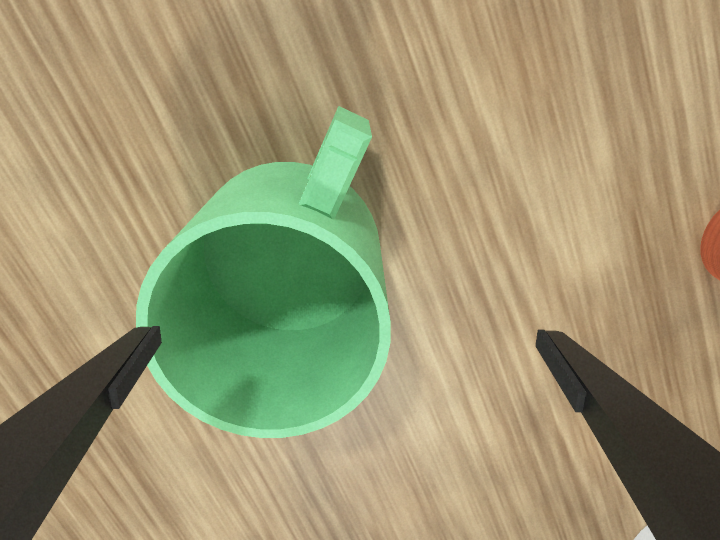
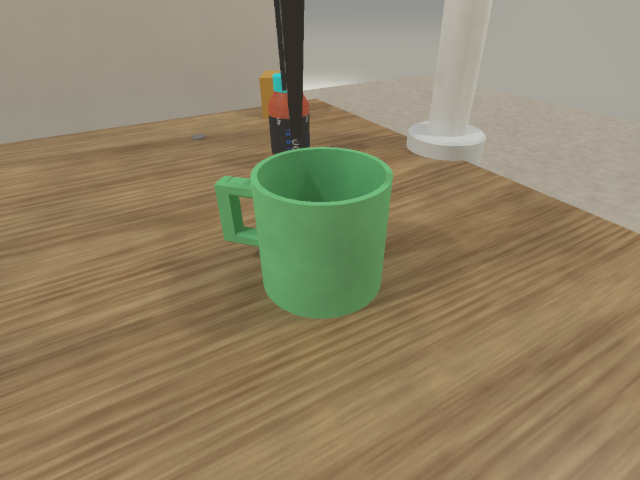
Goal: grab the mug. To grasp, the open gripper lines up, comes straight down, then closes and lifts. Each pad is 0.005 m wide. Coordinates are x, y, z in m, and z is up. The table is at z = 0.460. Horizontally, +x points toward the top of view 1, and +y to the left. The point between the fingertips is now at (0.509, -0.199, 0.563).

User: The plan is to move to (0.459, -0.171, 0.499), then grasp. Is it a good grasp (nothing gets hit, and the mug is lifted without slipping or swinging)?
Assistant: No
